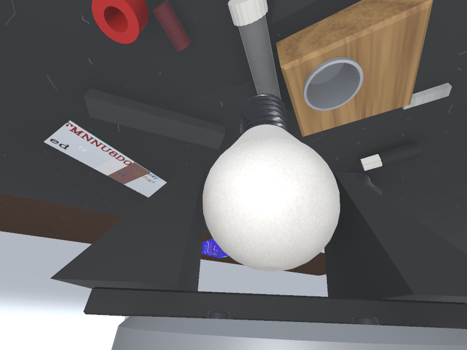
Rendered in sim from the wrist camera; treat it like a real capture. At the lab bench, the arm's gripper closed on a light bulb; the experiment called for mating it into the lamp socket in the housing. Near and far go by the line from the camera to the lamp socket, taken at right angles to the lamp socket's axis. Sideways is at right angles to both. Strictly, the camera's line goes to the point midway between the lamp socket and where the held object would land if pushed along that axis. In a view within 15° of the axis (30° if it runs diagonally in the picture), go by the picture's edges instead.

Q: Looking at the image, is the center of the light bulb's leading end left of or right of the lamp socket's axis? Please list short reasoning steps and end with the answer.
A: Leading end at (263, 112), lamp socket at (332, 87)
Gap along the axis ≈ 5.3 mm
Pushed straight in, it lands at (262, 106)
Its miss has a component of 72.3 px left
Scale that way ≈ 1.9 px/mm
Offset = 72.3 / 1.9 = 38.1 mm
Final answer: left
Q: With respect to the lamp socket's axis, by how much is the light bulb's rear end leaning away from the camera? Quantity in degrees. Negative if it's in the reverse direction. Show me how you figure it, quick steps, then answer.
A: If it were straight, the light bulb would be seen about 38° from end-on
It's seen about 37° from end-on
Its rear end leans 38 - 37 = 1° towards the camera, so its leading end points away from the camera
Final answer: -1
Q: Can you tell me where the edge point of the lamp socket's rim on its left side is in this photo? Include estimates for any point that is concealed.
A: (306, 96)
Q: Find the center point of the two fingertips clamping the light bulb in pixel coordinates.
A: (266, 177)
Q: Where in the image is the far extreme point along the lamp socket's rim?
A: (333, 107)
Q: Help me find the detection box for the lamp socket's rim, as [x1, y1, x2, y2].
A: [306, 62, 359, 108]
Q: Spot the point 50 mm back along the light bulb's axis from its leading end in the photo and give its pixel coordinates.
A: (266, 184)
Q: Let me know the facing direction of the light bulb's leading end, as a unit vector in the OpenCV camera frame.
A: [0.05, -0.81, 0.59]
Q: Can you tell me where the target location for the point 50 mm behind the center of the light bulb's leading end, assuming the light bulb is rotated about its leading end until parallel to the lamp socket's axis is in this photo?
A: (268, 185)
